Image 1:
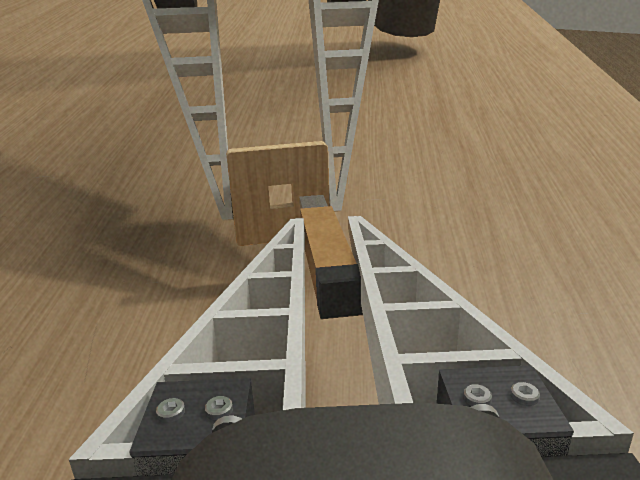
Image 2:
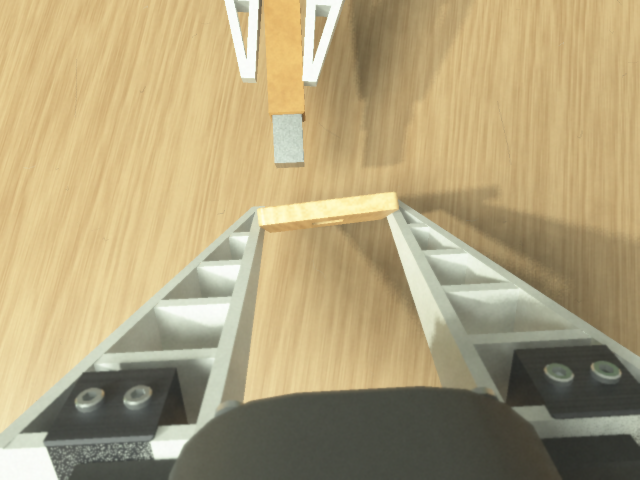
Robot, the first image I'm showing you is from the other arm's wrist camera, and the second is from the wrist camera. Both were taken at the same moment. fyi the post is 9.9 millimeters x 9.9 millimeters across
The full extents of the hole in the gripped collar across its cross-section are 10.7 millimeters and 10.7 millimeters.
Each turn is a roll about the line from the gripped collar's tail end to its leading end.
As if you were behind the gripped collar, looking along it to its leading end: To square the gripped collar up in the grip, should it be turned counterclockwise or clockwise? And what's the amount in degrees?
0°
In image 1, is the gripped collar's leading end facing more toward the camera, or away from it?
Toward
